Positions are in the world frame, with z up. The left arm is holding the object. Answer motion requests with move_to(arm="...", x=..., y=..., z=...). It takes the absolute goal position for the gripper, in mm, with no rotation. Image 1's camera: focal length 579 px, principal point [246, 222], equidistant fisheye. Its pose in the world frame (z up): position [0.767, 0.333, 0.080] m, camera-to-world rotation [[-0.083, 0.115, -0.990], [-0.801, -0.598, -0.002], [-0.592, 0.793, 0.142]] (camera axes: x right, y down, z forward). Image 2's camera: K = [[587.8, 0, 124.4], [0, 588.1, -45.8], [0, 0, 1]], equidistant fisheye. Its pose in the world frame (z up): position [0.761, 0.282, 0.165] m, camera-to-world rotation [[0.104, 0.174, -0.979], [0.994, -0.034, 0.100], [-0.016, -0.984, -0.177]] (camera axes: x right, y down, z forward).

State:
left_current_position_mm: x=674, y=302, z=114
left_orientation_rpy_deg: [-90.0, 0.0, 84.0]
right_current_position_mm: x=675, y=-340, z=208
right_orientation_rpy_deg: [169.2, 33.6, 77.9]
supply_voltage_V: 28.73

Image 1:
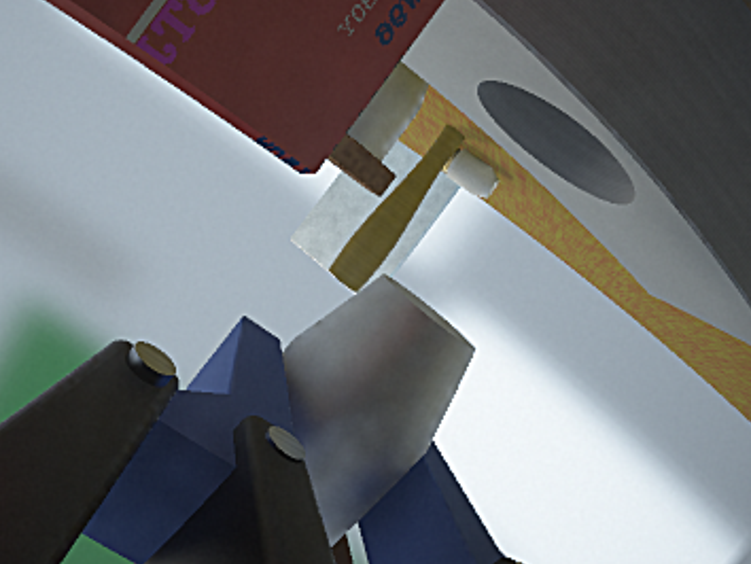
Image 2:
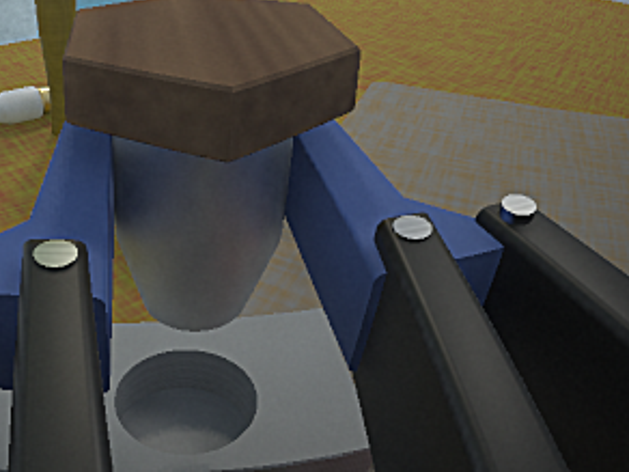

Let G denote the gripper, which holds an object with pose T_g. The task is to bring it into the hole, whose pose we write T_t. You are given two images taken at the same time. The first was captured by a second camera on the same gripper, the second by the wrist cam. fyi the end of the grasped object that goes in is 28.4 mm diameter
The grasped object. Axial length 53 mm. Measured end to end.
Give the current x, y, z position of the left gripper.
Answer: x=674, y=302, z=114

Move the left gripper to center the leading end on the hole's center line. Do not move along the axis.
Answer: move_to(arm="left", x=674, y=302, z=114)
